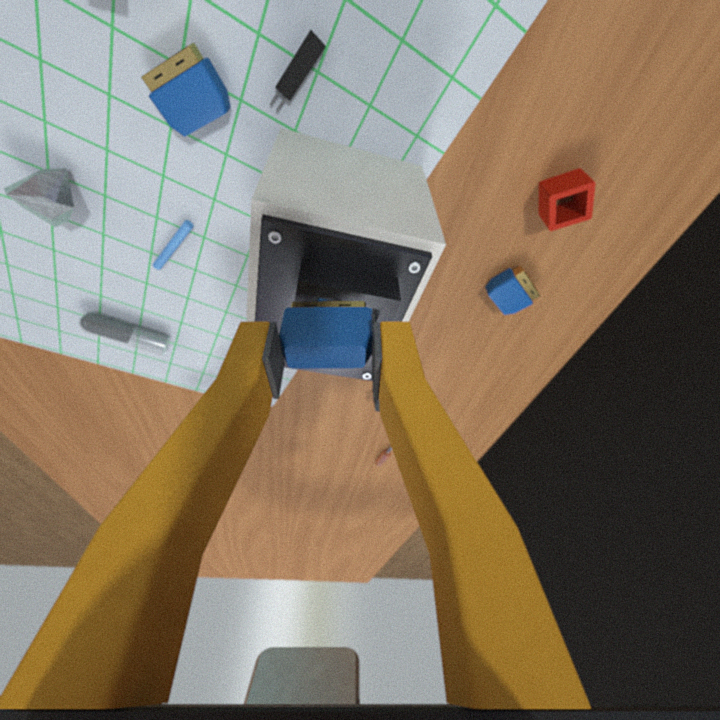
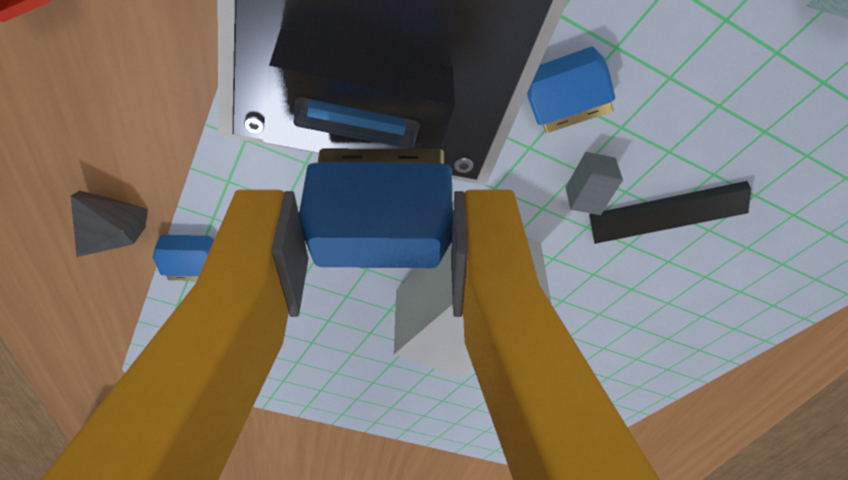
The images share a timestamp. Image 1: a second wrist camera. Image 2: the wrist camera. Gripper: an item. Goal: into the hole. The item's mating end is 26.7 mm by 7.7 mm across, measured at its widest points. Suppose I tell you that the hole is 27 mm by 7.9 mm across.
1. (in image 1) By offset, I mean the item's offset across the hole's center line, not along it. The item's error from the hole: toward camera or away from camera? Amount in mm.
Toward camera, 5.2 mm.
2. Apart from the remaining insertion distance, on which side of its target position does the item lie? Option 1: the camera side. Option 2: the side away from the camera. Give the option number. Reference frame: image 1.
1
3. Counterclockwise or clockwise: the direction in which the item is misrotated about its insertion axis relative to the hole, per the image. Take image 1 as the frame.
counterclockwise
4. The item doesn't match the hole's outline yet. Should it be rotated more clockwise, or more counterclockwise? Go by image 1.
It should be rotated more clockwise.
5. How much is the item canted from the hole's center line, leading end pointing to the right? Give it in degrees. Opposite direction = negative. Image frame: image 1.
-0.2
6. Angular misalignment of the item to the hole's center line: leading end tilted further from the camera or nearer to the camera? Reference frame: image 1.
further
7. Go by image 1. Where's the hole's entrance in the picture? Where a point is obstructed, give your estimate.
(344, 311)
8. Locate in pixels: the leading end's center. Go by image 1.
(329, 309)
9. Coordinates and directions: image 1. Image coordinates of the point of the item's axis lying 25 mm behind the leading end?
(325, 357)
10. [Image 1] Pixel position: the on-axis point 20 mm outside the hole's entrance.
(343, 349)
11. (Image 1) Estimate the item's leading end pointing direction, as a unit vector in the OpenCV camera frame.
[-0.01, -0.68, 0.73]
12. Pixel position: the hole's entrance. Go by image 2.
(356, 123)
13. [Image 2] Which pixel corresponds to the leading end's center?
(382, 160)
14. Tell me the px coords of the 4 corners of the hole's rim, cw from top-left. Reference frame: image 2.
(295, 96), (421, 121), (412, 149), (292, 126)
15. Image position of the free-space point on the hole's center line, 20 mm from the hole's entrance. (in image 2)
(349, 186)
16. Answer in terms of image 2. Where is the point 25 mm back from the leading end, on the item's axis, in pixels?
(375, 252)
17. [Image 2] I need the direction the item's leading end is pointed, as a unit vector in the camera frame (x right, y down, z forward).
[0.01, -0.79, 0.61]
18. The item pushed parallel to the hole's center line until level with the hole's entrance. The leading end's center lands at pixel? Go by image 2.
(383, 144)
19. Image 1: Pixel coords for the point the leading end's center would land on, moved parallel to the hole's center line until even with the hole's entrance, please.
(329, 299)
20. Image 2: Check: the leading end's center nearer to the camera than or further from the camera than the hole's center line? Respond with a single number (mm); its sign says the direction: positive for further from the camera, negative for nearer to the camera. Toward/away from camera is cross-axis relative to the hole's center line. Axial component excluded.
+4.8
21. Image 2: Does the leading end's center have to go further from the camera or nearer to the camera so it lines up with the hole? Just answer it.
nearer
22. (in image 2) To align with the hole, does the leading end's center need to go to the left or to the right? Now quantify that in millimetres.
left, 6.2 mm
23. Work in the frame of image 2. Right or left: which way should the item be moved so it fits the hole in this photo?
left
